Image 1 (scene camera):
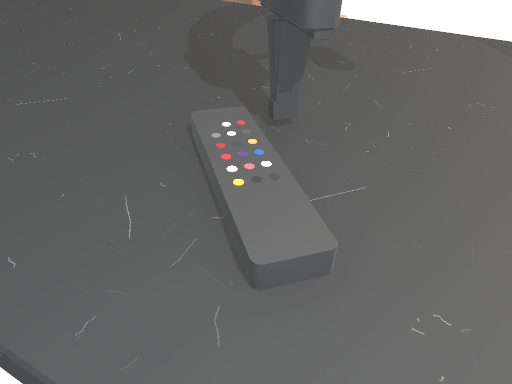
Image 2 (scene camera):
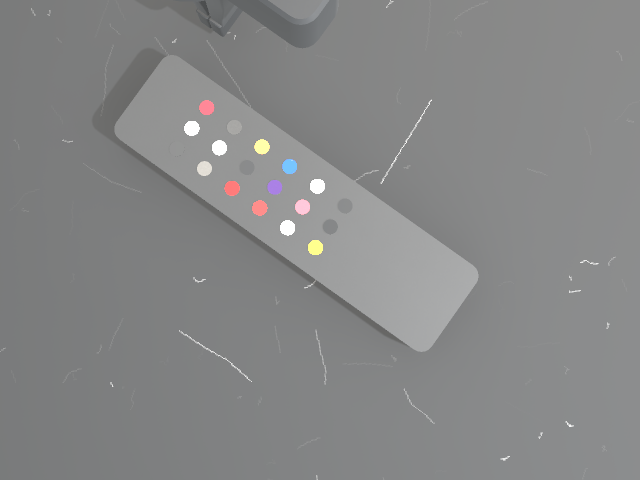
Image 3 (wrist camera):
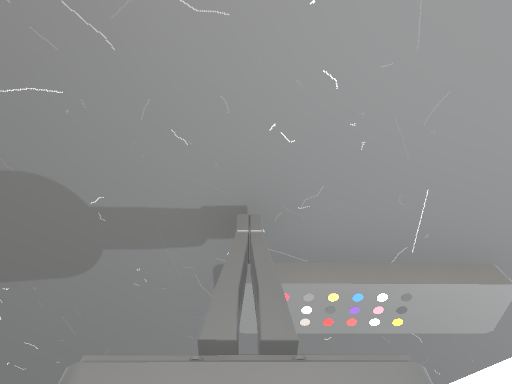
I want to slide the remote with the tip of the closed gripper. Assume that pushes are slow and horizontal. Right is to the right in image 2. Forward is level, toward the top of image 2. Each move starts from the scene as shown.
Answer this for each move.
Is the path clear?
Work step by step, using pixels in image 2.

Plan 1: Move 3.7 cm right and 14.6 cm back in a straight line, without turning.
Path of the gripper's tip: (226, 9) to (302, 311)
Height above the table: 1.0 cm to 1.0 cm
After 3.3 cm, a finger hits the remote at (215, 82).
Answer: No

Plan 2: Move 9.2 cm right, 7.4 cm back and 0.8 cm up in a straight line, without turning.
Path of the gripper's tip: (226, 9) to (418, 158)
Height above the table: 1.0 cm to 1.7 cm
Nothing is in the way.
Answer: Yes

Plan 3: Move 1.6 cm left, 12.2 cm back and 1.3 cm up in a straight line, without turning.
Path of the gripper's tip: (226, 9) to (187, 260)
Height above the table: 1.0 cm to 2.3 cm
After 2.5 cm, a finger hits the remote at (192, 67).
Answer: No

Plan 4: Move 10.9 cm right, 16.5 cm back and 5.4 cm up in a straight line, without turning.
Path of the gripper's tip: (226, 9) to (471, 360)
Height above the table: 1.0 cm to 6.3 cm
Nothing is in the way.
Answer: Yes
